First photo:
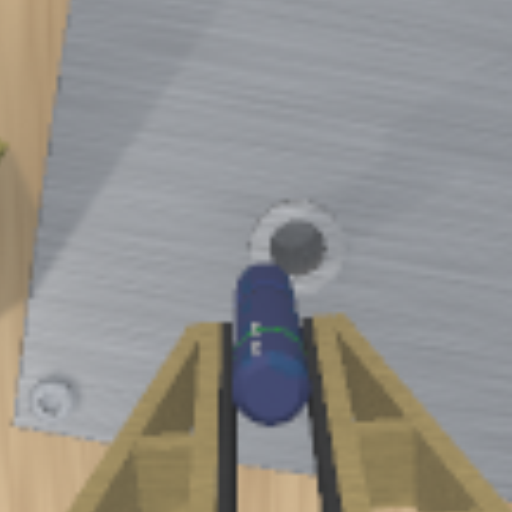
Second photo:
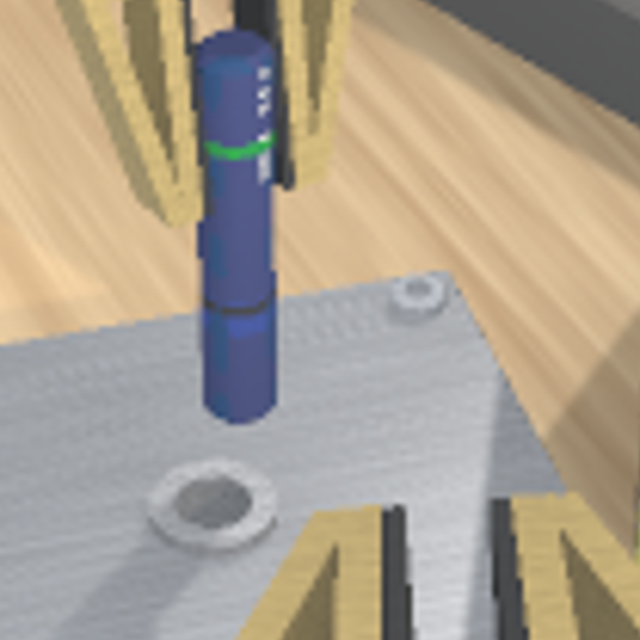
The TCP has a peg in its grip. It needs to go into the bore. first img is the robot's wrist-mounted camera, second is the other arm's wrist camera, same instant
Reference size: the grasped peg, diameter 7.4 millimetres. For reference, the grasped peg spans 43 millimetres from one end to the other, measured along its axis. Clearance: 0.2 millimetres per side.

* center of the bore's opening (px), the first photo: (297, 248)
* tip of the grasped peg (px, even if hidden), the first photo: (264, 288)
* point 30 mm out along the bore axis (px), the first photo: (309, 300)
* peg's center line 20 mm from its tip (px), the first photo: (266, 328)
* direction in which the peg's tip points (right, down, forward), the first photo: [0.01, -0.16, 0.99]
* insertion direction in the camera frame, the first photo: [0.01, -0.16, 0.99]
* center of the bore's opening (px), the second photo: (213, 501)
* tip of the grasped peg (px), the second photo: (239, 407)
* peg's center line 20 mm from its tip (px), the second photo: (236, 248)
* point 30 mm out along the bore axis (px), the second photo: (206, 264)
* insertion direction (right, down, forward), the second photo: [-0.02, 0.79, 0.61]
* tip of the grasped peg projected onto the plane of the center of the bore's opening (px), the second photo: (241, 466)
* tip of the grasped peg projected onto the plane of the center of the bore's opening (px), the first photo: (263, 275)
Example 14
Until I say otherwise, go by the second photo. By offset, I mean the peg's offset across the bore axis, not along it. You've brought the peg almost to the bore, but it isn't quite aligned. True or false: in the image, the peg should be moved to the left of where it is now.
True
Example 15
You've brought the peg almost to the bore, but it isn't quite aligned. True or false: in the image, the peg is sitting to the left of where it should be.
False
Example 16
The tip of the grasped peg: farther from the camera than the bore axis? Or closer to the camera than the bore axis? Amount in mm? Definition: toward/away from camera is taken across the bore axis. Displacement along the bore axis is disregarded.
5 mm farther
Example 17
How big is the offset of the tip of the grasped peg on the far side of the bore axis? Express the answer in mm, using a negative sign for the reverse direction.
+5
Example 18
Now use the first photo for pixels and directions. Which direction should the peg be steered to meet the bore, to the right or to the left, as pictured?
It should be steered to the right.
